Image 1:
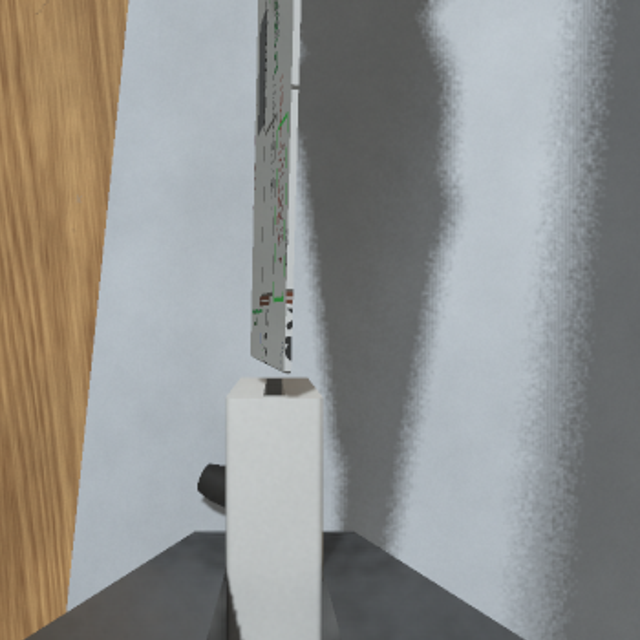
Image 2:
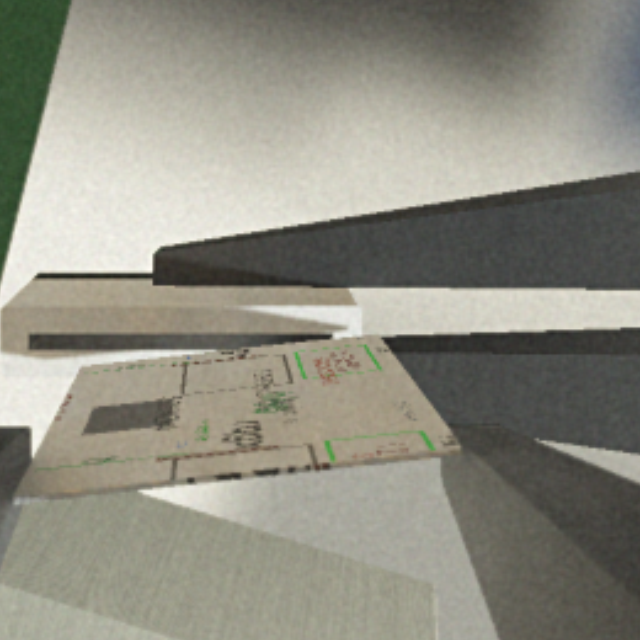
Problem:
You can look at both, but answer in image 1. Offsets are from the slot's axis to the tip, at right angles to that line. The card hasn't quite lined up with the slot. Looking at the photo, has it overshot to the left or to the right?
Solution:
It has overshot to the left.
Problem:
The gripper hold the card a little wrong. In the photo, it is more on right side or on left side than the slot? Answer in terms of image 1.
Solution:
Left side
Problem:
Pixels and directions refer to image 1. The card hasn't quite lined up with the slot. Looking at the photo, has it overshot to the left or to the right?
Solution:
It has overshot to the left.
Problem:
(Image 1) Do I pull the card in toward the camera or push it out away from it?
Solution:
Push it out away from the camera, 9.0 mm.
